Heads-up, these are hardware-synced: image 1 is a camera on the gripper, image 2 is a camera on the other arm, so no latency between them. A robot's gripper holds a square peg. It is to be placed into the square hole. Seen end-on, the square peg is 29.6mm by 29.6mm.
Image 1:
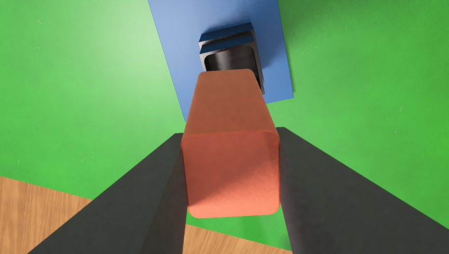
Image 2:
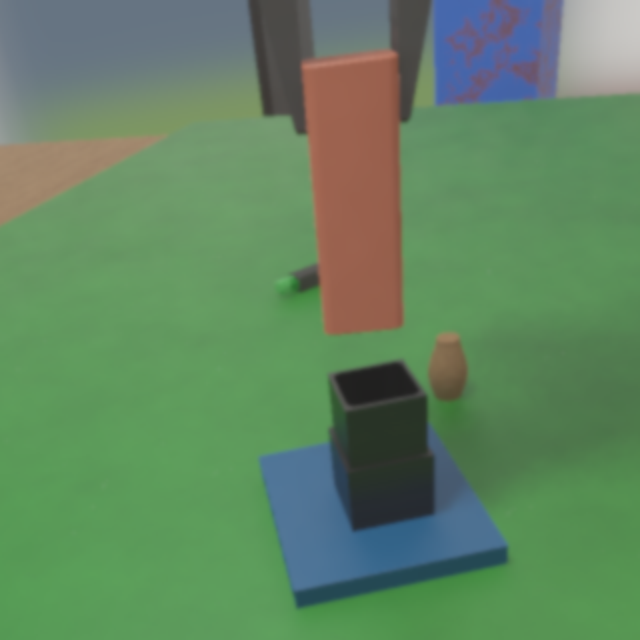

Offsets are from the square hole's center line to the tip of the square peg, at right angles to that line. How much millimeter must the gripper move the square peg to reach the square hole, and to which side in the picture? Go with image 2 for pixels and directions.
3.6 mm to the right

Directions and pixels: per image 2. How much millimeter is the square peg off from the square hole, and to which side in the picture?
3.6 mm to the left

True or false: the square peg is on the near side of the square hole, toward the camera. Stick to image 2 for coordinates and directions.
True

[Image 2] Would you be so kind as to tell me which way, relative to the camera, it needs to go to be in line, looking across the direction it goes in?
Away from the camera

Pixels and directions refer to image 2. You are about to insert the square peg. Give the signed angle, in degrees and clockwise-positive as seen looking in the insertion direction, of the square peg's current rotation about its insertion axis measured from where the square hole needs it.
+10°

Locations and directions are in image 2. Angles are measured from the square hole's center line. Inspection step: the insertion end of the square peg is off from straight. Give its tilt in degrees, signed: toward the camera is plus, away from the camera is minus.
3°
